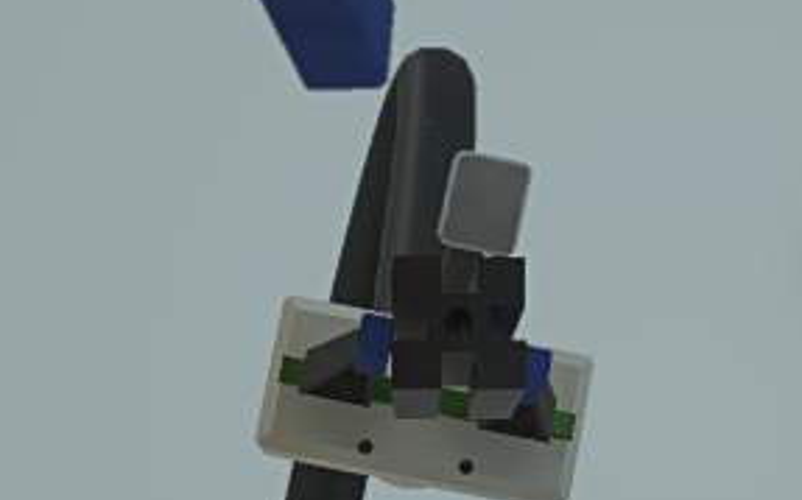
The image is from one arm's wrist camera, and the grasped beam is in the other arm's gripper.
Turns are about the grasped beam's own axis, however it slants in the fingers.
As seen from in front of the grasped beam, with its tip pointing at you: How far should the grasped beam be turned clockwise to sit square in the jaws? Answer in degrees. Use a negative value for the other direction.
10.9
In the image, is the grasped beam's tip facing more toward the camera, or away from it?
toward
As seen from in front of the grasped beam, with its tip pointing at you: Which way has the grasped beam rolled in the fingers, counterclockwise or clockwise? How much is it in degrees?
counterclockwise, 10.9°
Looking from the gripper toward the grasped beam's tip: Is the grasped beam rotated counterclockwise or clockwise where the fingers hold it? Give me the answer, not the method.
clockwise
